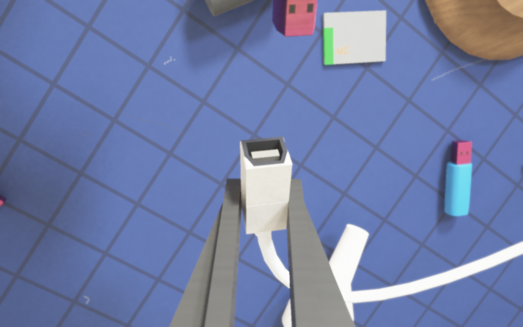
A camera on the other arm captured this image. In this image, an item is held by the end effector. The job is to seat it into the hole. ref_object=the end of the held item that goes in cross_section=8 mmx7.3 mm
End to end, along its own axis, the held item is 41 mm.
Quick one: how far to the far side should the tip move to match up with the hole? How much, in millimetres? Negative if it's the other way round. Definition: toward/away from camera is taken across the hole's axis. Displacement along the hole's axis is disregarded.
-7.0
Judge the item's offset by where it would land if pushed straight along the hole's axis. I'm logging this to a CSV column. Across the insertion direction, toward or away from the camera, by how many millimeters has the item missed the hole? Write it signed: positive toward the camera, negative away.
-7.0
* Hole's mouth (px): [265, 151]
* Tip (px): [294, 28]
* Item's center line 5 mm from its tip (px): [296, 4]
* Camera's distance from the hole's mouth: 10.3 cm
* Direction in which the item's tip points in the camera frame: [-0.02, 0.74, 0.67]
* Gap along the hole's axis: 27.5 mm
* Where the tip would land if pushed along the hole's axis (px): [286, 133]
